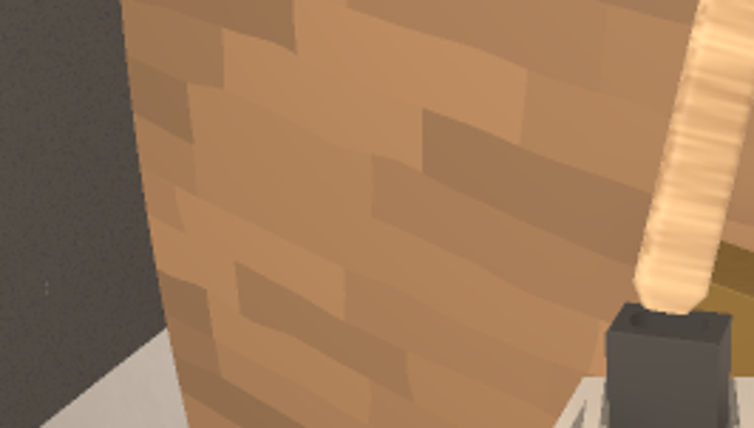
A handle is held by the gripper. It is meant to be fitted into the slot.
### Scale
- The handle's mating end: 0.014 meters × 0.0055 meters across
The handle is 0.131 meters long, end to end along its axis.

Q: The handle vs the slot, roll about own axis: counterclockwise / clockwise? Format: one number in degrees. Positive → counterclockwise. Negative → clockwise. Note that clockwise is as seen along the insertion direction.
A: 32
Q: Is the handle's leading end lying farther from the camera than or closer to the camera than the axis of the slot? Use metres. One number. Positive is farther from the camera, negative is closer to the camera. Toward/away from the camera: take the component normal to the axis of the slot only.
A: -0.0030
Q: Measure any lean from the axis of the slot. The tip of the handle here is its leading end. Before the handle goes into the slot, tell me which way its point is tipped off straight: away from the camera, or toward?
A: Toward
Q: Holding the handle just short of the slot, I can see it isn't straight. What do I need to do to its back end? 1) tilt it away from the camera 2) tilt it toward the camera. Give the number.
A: 2
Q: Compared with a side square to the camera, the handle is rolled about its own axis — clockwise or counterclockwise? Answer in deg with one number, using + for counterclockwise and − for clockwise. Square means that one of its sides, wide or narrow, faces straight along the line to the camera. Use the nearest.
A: 22
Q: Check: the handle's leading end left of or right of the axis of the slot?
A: Left
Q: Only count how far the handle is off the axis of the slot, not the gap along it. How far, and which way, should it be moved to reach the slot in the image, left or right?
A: 0.8 mm right
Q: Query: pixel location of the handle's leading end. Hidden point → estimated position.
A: [665, 310]
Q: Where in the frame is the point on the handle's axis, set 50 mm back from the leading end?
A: [728, 38]
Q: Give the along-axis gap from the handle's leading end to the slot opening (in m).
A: 0.0041 m
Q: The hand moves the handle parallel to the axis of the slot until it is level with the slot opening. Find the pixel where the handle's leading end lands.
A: [665, 330]
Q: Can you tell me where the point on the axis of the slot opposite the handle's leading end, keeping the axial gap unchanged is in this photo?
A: [669, 302]
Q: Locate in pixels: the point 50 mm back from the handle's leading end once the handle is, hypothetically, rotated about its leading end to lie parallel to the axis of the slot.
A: [664, 37]
